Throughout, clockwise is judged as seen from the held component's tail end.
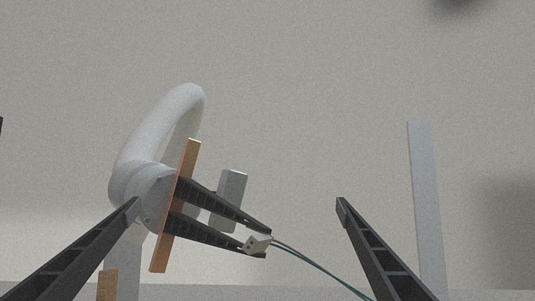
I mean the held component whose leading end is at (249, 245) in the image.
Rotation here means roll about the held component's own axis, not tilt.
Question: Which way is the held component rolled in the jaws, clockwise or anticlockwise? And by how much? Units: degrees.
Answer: 22° anticlockwise
